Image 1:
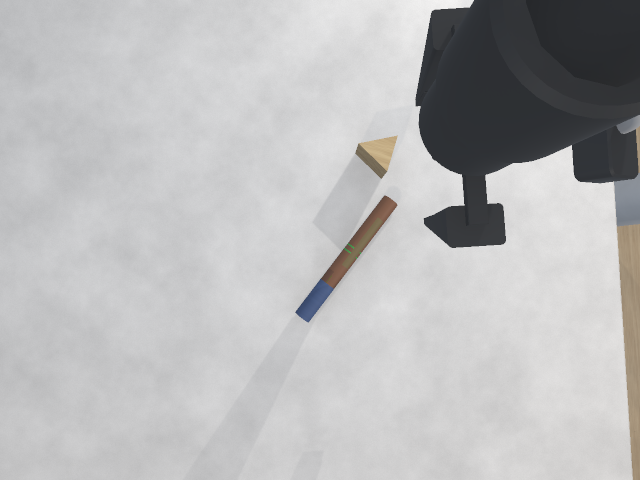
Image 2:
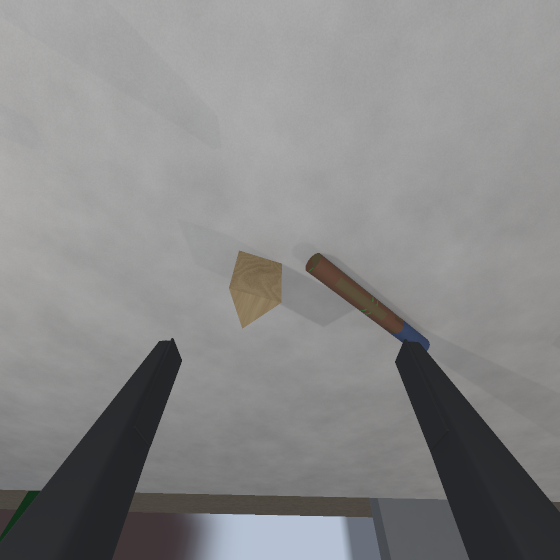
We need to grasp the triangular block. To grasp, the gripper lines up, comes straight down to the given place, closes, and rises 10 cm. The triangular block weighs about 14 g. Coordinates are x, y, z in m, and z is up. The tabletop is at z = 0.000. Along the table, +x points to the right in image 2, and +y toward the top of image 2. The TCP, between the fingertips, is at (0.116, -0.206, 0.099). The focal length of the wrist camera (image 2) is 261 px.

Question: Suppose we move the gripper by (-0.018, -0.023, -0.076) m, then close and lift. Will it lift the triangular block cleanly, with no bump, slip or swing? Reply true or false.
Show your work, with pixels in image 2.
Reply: Open fingertips: (196, 280) and (324, 280)
Their height above the table: 0.023 m
Way in: clear.
The fingers overlap it by 0.021 m from their tips.
Width at the pads: 0.030 m
Once gripped, the pads press on it head-on.
Weight: about 14 g
Center of mass: (254, 285), 0.007 m horizontally from the middle of where it's gripped
The pads can hold that.
Answer: true

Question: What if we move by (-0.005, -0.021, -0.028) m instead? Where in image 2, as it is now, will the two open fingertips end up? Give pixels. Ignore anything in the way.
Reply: (196, 330) and (361, 330)

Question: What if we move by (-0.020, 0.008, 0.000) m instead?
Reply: (120, 335) and (351, 336)

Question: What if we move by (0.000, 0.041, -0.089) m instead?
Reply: (211, 178) and (364, 176)
